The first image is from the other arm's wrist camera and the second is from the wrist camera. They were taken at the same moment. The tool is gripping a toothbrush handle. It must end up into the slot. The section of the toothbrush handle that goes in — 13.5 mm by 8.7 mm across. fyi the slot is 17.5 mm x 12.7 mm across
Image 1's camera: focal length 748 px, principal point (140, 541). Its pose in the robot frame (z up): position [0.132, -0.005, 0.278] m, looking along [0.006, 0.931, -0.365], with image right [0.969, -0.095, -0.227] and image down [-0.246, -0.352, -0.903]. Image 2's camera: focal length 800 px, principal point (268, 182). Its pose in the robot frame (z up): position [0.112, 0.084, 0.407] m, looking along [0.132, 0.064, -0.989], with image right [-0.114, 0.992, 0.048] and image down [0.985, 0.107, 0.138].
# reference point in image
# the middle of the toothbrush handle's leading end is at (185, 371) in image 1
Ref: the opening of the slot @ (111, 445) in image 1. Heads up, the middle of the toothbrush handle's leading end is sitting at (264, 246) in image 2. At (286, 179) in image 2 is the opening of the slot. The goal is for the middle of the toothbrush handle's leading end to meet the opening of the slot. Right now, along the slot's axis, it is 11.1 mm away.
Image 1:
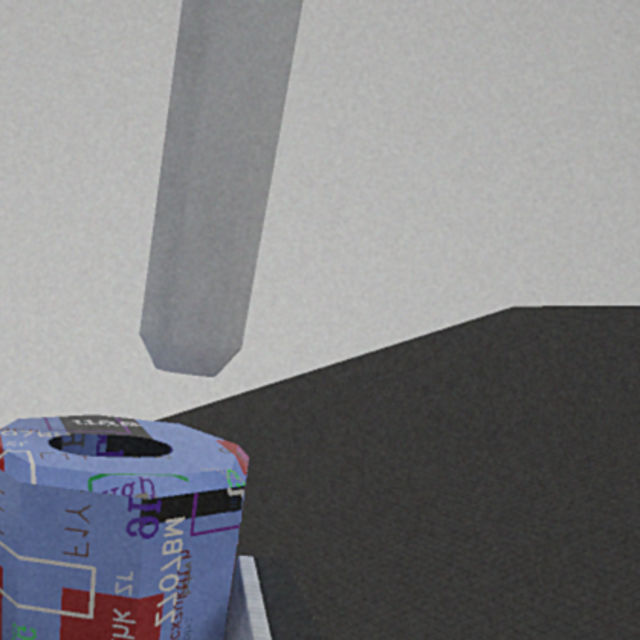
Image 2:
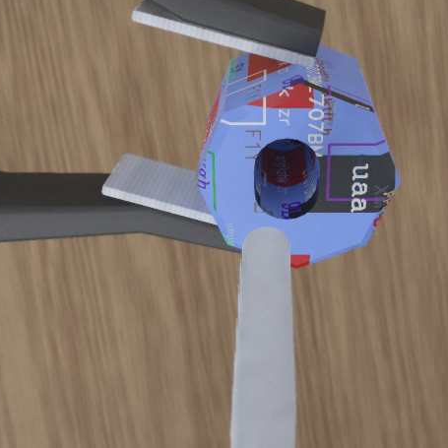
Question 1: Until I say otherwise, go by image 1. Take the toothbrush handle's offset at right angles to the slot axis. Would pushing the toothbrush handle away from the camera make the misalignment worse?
No
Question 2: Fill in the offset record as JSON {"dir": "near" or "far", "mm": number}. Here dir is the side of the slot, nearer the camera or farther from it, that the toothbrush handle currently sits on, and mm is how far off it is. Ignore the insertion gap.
{"dir": "near", "mm": 2.1}
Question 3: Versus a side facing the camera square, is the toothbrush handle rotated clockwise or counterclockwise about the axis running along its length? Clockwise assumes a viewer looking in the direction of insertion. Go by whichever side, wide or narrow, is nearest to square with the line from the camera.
counterclockwise
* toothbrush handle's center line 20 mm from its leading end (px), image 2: (264, 312)
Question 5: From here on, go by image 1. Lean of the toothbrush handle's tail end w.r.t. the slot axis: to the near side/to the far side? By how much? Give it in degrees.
1° to the far side
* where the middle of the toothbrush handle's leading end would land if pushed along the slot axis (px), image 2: (265, 217)
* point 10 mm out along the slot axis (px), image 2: (287, 203)
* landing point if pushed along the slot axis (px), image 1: (177, 454)
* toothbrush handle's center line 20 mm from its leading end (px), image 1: (211, 206)
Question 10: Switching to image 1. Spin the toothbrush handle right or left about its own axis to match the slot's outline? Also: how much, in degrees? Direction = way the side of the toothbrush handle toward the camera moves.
6° right
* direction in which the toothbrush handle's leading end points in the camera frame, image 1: [-0.13, 0.93, 0.34]
